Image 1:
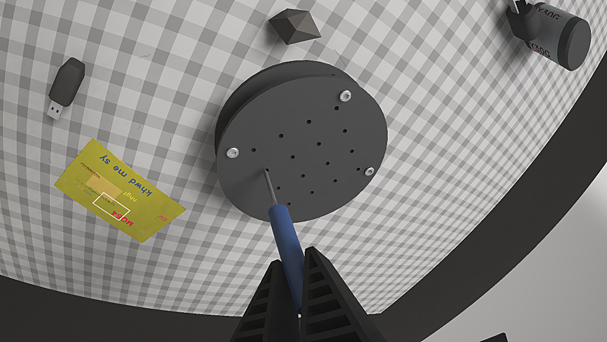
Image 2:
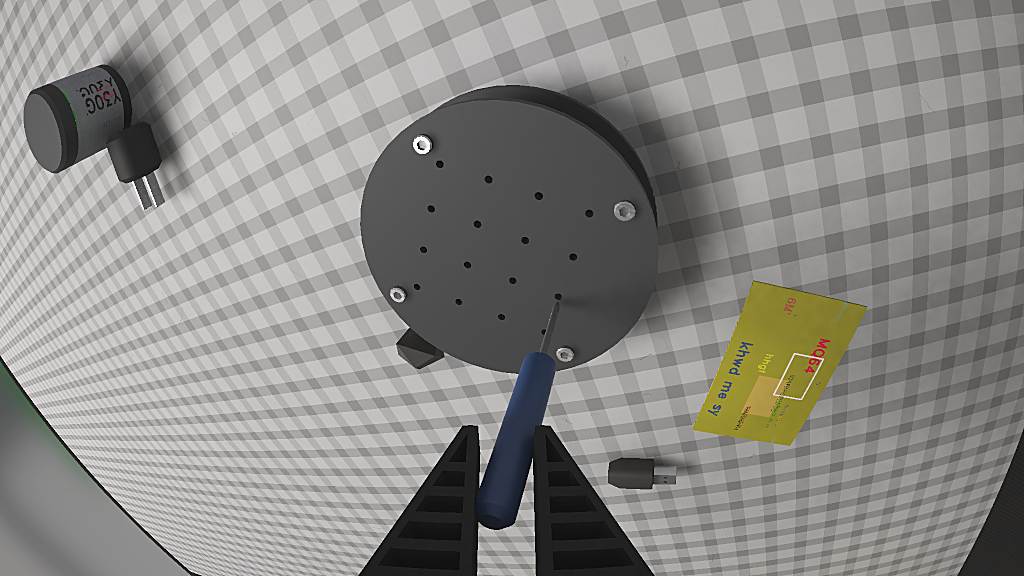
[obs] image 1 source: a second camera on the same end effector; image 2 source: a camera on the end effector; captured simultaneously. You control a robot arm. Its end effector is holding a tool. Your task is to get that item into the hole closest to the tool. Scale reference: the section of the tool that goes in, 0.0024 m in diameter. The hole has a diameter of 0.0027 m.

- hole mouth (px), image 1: (266, 170)
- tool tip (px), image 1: (264, 168)
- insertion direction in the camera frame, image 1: [-0.27, -0.62, 0.74]
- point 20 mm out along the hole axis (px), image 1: (273, 193)
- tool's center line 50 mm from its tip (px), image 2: (529, 400)
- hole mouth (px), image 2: (558, 296)
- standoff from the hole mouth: 0.2 mm
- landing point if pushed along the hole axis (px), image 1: (264, 168)
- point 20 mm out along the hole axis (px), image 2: (548, 330)
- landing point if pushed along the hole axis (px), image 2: (558, 301)
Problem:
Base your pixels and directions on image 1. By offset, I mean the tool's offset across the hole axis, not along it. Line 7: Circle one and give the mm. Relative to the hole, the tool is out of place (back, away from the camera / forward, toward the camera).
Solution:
Forward, toward the camera, 1.8 mm
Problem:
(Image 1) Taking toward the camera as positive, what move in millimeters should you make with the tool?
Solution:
-1.8 mm
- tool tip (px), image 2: (558, 301)
